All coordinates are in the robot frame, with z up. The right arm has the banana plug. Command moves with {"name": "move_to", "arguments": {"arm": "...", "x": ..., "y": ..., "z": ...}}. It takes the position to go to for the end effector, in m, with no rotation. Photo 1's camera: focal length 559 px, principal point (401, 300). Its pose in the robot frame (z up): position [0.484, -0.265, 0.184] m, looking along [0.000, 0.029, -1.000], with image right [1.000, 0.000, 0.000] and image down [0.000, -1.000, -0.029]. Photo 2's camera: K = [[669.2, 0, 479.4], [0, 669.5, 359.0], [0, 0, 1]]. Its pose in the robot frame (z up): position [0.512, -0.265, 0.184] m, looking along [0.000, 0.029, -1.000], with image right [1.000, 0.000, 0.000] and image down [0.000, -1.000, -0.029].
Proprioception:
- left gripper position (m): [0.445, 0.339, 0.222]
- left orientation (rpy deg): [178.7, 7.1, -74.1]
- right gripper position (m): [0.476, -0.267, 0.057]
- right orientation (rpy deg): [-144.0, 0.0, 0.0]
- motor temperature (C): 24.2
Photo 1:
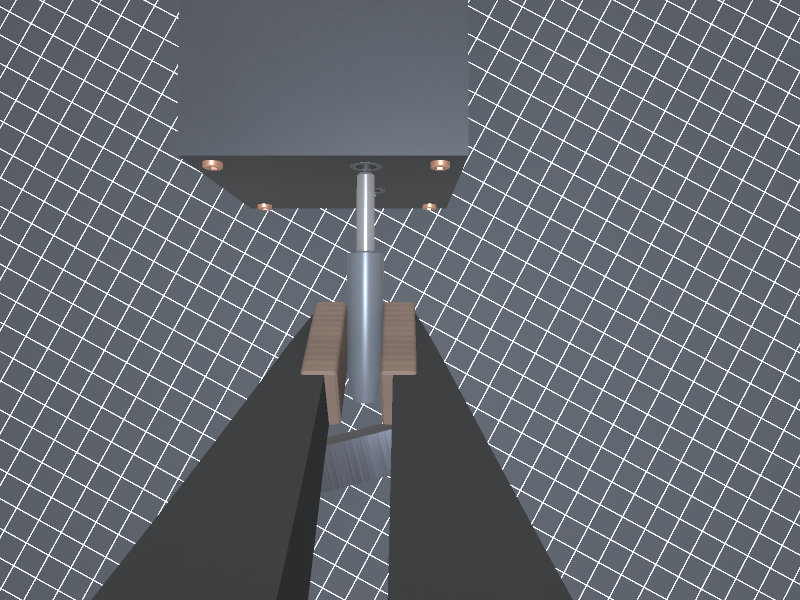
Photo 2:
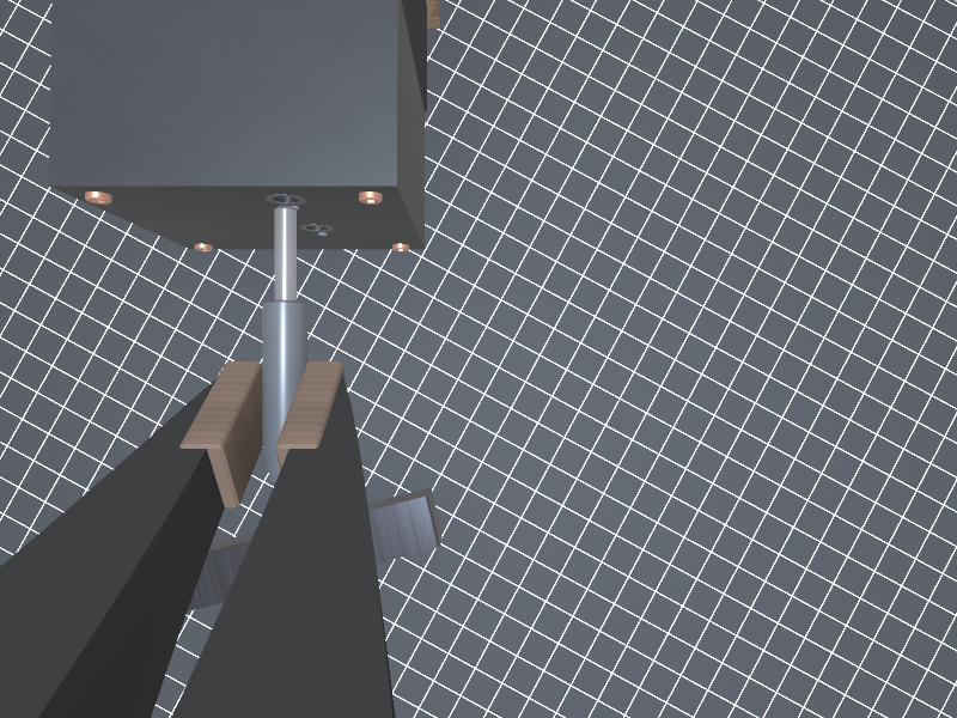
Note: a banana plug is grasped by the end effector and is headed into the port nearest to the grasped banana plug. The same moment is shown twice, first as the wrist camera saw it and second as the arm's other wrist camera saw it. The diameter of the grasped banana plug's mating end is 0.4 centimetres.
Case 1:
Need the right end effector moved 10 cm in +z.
{"name": "move_to", "arguments": {"arm": "right", "x": 0.476, "y": -0.267, "z": 0.157}}
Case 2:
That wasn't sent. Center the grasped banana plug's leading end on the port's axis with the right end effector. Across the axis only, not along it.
{"name": "move_to", "arguments": {"arm": "right", "x": 0.476, "y": -0.267, "z": 0.057}}
